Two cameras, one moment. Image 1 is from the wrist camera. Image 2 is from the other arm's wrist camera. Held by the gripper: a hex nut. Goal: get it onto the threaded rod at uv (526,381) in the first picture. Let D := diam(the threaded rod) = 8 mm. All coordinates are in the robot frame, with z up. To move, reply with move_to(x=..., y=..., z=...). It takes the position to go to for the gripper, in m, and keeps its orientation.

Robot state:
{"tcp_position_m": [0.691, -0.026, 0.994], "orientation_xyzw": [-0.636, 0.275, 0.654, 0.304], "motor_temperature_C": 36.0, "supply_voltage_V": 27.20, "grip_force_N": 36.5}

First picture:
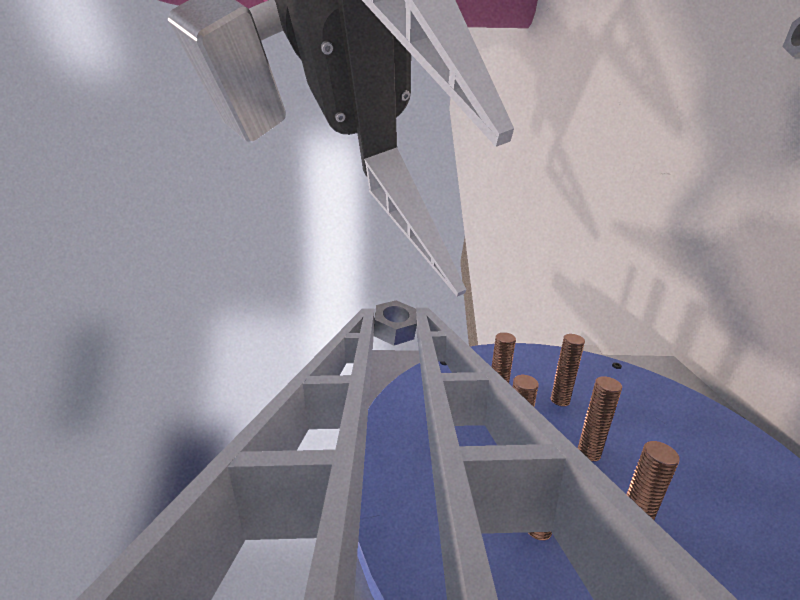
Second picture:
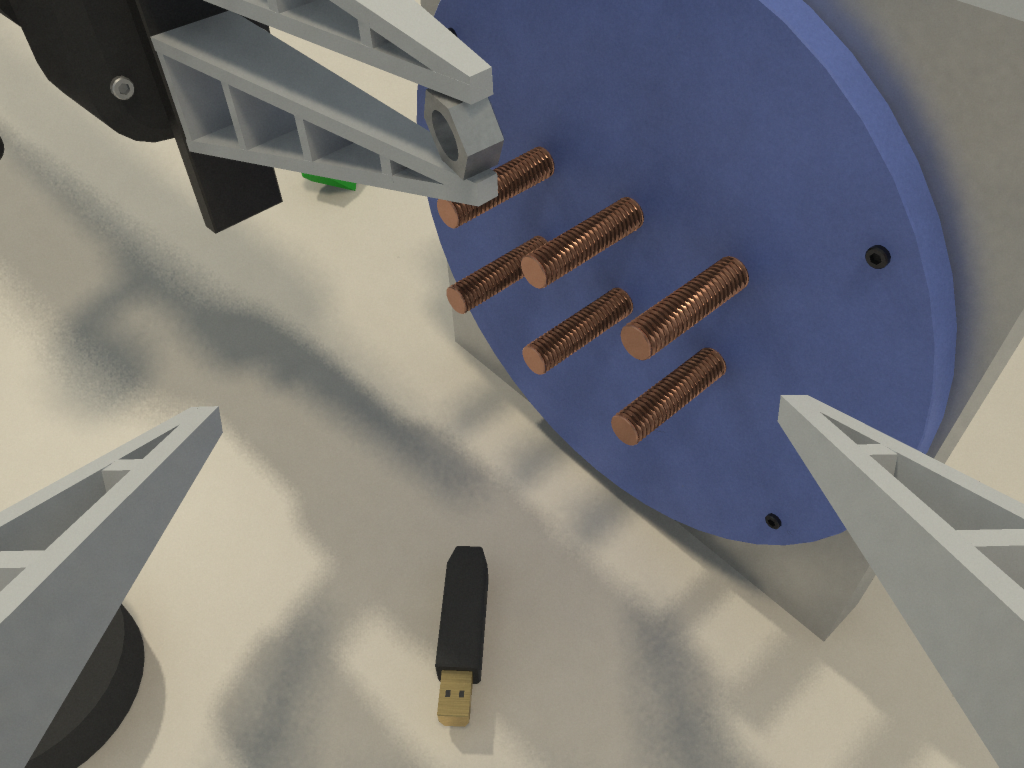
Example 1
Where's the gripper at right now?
[0.691, -0.026, 0.994]
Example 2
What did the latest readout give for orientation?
[-0.636, 0.275, 0.654, 0.304]
